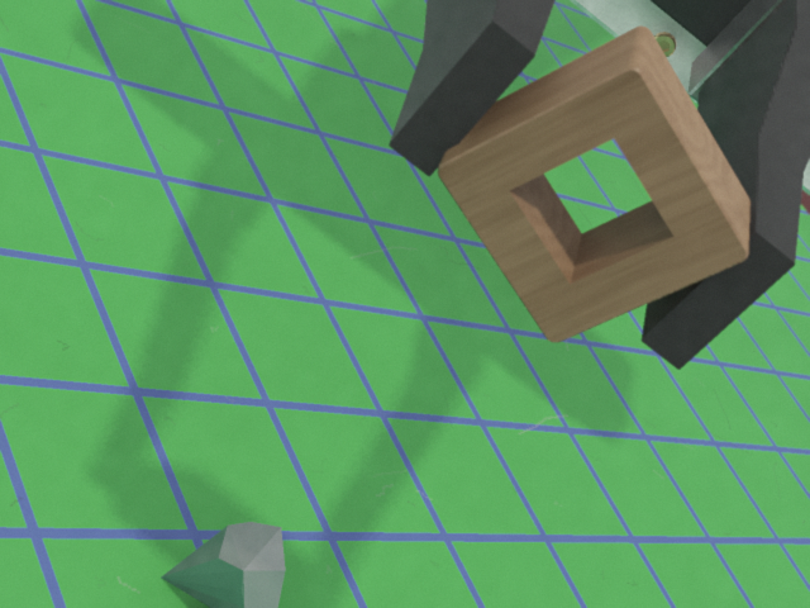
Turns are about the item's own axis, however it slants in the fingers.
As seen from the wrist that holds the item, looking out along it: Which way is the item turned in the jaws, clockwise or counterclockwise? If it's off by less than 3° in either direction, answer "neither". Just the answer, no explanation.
counterclockwise
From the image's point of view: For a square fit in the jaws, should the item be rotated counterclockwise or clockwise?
counterclockwise
